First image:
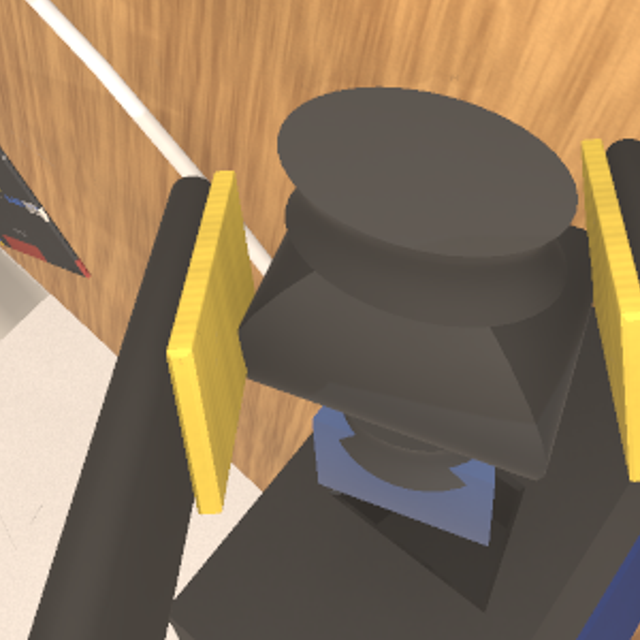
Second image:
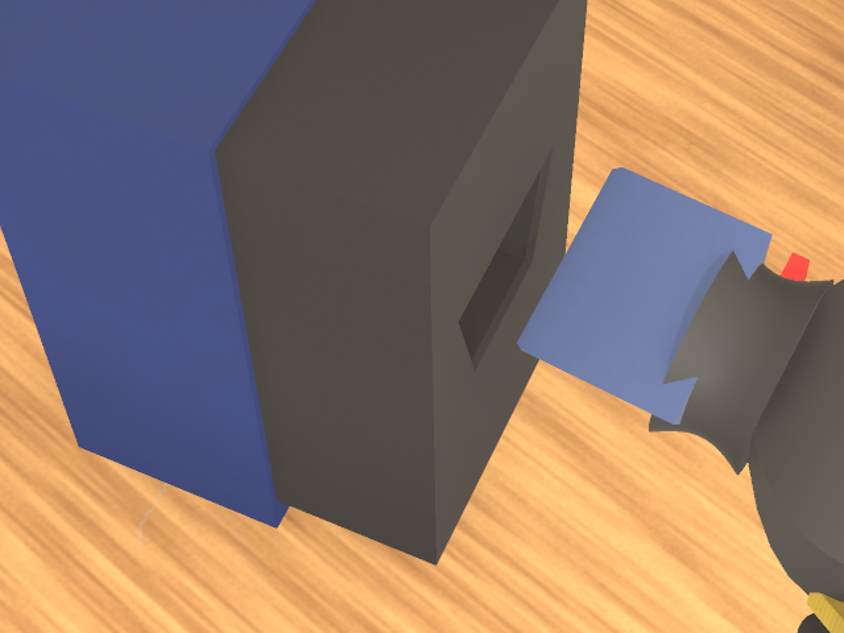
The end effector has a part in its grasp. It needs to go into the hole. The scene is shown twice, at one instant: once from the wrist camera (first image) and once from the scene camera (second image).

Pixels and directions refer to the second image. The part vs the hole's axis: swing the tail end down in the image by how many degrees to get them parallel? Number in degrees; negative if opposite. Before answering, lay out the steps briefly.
Leading end at (568, 275)
30 mm back along its center line: (810, 389)
If it were straight, that would be at (821, 364)
The difference has a component of 26.6 px down in the image
At about 9.07 px/mm, that's 26.6 / 9.07 = 2.9 mm
Its tail end leans asin(2.9 / 30) = 6° that way, so its leading end points up in the image
So: -6
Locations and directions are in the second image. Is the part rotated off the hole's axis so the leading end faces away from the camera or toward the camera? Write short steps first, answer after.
If it were straight, the part would be seen about 80° from end-on
It's seen about 78° from end-on
Its tail end leans 80 - 78 = 2° toward the camera, so its leading end points away from the camera
So: away
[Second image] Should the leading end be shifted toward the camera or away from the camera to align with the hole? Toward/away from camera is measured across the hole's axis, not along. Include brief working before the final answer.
The second image: leading end at (568, 275), hole at (506, 274)
The first image: leading end at (420, 466), hole at (440, 499)
Let g be the gap along the axis, d the offset away from the second image's camera, and s the offset downward in the second image
s ≈ -2.3 mm
In the second image it looks 6.8 mm out along the axis: 0.98 g + 0.21 d = 6.8
In the first image it looks 4.6 mm out along the axis: 0.42 g + 0.88 d - 0.19 s = 4.6
Solving: g = 6.6 mm, d = 1.6 mm
So: toward
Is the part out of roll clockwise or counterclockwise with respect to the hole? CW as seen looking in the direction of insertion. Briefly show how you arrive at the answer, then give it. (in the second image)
Across its leading end, its midline runs from (523, 358) to (613, 193)
Matched to the hole, that would run from (522, 345) to (612, 208)
So it's rolled about 18° counterclockwise
So: counterclockwise
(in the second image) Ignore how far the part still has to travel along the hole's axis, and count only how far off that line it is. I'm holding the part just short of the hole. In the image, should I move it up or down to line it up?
down
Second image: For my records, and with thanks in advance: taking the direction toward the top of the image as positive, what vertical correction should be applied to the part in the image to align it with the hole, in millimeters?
-2.3 mm
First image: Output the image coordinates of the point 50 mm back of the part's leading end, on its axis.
(423, 264)
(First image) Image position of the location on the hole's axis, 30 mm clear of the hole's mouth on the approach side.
(421, 388)
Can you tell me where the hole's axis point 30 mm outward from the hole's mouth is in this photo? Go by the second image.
(755, 363)
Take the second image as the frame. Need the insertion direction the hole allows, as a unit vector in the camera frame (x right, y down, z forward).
[-0.91, -0.34, 0.25]
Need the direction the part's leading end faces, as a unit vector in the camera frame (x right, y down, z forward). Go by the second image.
[-0.86, -0.43, 0.27]
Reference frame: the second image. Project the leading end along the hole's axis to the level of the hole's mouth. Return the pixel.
(515, 256)
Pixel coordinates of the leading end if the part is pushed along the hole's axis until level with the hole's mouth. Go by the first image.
(424, 488)
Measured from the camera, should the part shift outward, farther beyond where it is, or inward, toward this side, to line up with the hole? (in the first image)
Inward
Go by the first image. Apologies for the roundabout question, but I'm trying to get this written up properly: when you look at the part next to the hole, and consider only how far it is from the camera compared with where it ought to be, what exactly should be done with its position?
Move it closer to the camera
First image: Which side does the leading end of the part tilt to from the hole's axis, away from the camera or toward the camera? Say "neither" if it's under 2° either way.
away
